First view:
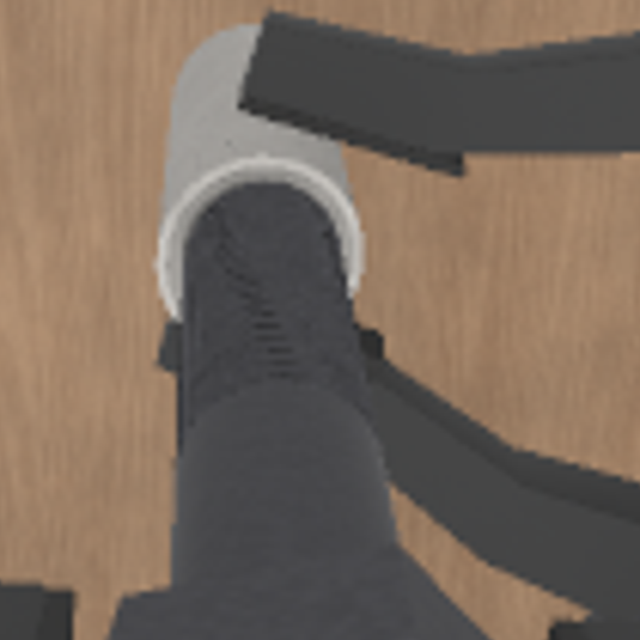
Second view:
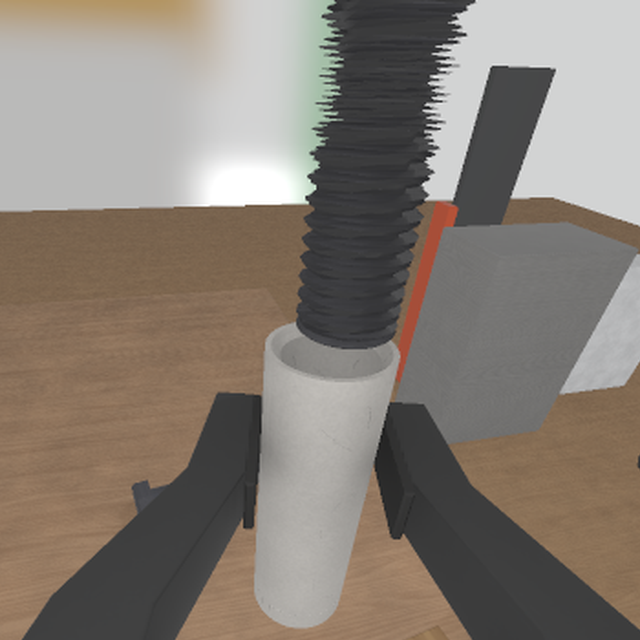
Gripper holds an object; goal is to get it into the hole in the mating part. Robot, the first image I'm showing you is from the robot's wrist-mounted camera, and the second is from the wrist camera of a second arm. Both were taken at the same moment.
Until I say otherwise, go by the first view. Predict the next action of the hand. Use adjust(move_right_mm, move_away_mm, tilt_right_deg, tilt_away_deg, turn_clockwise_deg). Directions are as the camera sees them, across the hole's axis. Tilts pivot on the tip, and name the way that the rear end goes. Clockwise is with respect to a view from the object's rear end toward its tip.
adjust(-0.4, 2.1, 0, 0, 0)
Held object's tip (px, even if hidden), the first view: x=261, y=256
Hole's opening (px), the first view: x=259, y=262
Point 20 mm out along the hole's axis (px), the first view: x=263, y=316
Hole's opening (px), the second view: x=331, y=347
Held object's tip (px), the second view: x=344, y=328
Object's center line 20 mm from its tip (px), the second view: x=362, y=217
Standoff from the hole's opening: 4 mm
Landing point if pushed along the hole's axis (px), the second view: x=341, y=346
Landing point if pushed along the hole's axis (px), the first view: x=260, y=246
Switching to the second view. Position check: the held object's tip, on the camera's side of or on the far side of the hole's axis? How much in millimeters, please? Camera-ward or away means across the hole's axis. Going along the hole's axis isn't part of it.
1 mm to the far side
